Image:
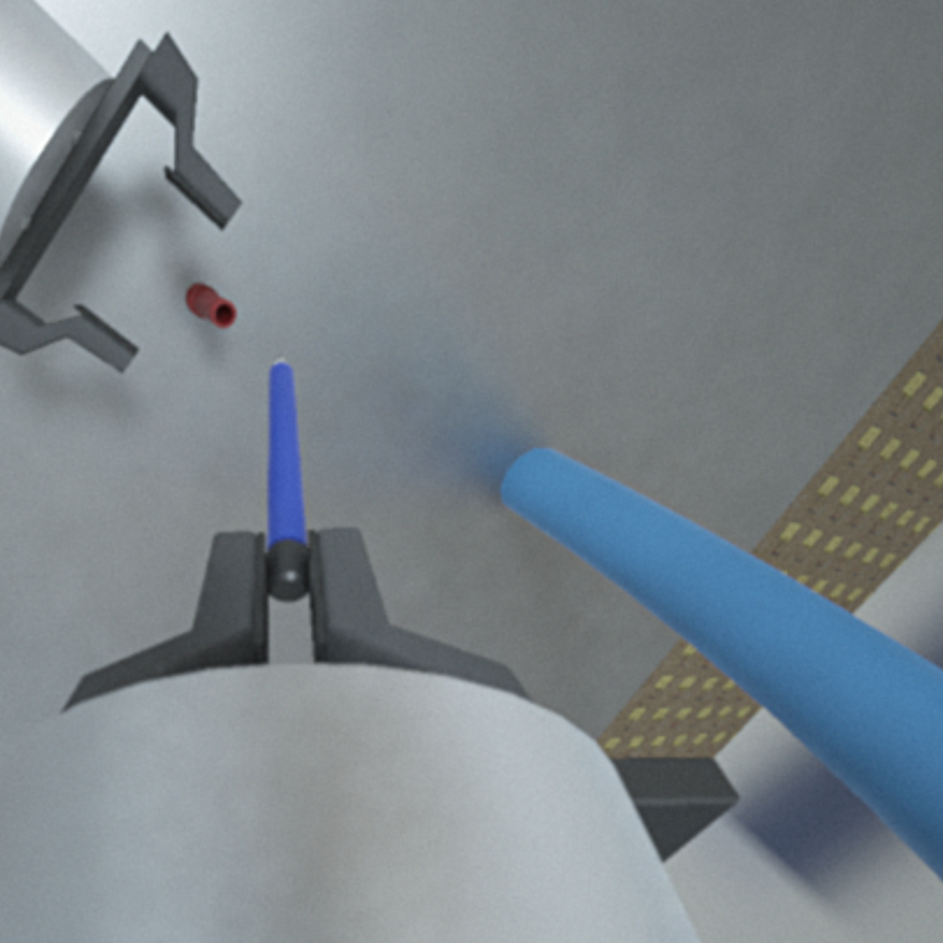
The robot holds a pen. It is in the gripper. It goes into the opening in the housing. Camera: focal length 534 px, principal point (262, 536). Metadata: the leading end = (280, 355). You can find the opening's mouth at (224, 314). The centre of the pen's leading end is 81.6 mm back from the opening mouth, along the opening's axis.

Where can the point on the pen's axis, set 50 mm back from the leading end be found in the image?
(282, 420)
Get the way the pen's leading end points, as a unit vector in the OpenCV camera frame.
[0.01, -0.65, 0.76]
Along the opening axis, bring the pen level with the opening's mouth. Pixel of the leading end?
(224, 319)
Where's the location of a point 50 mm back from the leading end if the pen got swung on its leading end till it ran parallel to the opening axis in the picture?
(337, 393)
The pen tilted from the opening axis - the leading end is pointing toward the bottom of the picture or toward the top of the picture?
up
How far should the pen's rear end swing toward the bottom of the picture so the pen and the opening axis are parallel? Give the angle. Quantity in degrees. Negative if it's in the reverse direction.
-9
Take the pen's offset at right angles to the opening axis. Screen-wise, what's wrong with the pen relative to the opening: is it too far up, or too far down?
It's too far down on the screen.
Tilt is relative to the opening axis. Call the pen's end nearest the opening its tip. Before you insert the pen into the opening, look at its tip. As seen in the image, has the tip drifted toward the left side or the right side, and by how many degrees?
The right side, 19 degrees
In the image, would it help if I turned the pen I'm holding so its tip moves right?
No
